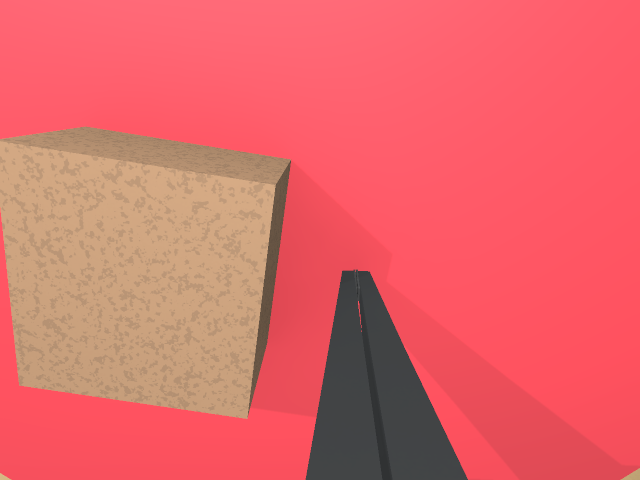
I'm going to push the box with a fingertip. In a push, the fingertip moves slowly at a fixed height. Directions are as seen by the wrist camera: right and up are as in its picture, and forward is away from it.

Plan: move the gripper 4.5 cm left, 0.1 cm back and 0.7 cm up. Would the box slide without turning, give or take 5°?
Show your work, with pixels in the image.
The push goes from (355, 275) to (236, 257).
In the image, it goes mostly left.
The center of mass is at (162, 266). Projected to the push's height, it's at (180, 248).
The push's line passes through the center of mass.
Pushing left, through the center of mass, slides it with almost no turn.
Answer: Yes
